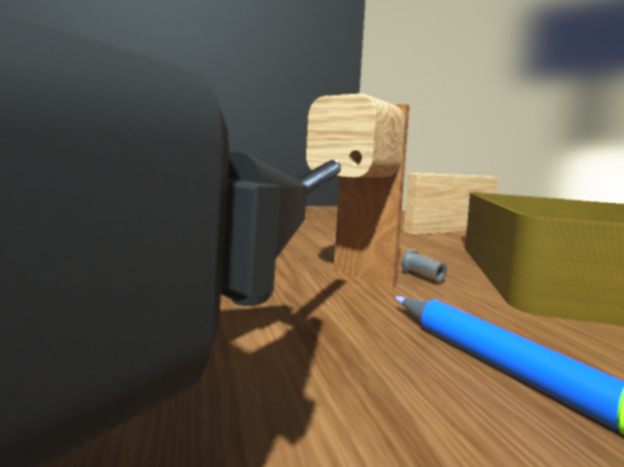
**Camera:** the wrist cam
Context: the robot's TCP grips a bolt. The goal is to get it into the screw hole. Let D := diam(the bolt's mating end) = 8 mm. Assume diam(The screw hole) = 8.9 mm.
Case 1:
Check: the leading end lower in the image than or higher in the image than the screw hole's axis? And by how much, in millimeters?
Lower, 5 mm

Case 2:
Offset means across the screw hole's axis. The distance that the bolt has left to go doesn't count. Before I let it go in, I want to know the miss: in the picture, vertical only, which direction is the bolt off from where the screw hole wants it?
Down

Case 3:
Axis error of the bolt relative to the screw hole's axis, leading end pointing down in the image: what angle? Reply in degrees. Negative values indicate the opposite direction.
-15

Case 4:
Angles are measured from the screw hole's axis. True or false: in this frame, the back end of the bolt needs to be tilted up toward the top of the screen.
True

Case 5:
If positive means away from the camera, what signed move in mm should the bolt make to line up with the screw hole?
+5 mm

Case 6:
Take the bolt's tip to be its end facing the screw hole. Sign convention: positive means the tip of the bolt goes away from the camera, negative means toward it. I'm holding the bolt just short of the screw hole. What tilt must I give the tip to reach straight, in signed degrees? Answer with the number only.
-11

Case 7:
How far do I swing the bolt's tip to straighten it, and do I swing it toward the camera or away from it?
11°, toward the camera

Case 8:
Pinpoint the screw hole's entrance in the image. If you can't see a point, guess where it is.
x=355, y=157

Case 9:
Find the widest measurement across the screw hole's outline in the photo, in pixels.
16 px

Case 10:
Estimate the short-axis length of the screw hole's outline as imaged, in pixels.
13 px

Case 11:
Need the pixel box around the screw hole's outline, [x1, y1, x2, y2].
[348, 149, 362, 165]

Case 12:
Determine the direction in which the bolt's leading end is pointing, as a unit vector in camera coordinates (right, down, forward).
[0.41, -0.29, 0.86]

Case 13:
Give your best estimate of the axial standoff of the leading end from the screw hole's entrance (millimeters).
25 mm

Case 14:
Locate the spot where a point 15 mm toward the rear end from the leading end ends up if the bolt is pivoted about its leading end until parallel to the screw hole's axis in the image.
x=313, y=166

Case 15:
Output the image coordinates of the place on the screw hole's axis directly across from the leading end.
x=326, y=155

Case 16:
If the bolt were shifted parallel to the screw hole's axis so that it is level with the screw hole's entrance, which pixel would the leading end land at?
x=362, y=167
